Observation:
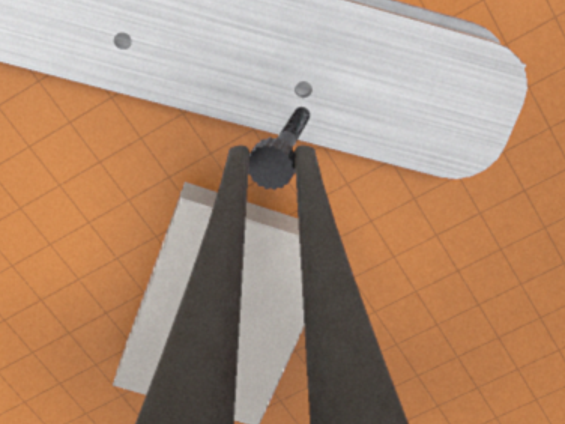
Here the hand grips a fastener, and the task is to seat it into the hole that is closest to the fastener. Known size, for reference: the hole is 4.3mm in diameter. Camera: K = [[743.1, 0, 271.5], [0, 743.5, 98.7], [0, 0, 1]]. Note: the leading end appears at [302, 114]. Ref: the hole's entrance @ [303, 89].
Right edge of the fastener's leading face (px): [310, 114]
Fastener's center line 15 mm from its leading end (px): [286, 140]
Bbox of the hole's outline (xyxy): [294, 81, 312, 98]
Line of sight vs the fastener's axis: 26°
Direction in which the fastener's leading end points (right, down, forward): [0.26, -0.35, 0.90]
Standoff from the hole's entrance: 10 mm
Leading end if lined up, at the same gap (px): [305, 104]
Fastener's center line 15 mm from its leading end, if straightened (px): [305, 140]
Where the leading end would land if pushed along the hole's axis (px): [300, 99]

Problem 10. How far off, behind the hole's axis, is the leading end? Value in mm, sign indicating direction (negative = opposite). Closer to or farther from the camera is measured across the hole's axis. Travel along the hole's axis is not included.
2

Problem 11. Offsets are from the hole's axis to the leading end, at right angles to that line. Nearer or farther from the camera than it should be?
farther

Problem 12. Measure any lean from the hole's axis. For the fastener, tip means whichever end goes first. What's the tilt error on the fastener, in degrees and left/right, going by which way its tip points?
15° right

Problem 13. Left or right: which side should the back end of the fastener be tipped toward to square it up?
Right
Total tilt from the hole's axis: 15°
